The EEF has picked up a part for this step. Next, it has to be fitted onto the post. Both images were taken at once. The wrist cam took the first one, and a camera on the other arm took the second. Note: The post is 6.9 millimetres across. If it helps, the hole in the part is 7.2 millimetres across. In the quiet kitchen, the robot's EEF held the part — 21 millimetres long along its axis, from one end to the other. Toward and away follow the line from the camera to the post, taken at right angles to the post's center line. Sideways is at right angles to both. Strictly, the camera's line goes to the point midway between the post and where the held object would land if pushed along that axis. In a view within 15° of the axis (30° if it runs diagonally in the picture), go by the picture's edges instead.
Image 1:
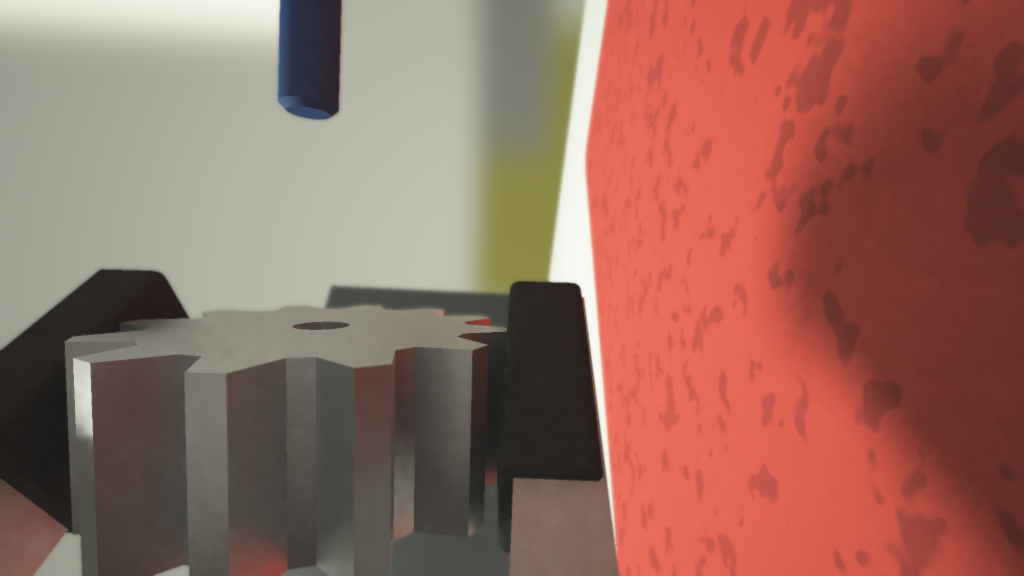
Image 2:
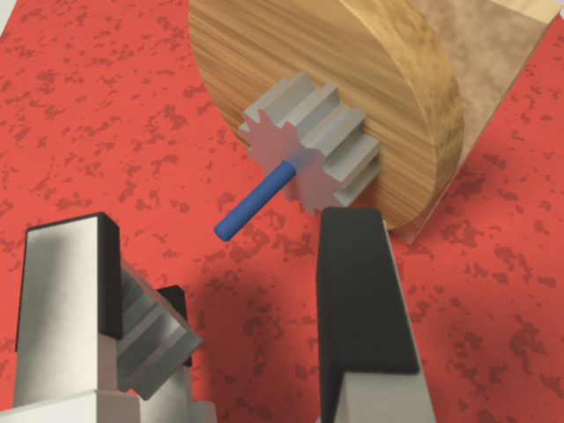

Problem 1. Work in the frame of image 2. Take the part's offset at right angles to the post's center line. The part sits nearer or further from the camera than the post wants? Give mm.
Further, 2.2 mm.
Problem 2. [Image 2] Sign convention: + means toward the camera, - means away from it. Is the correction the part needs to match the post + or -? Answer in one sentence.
The correction is +.
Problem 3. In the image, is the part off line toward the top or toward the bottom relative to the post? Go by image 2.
Toward the top
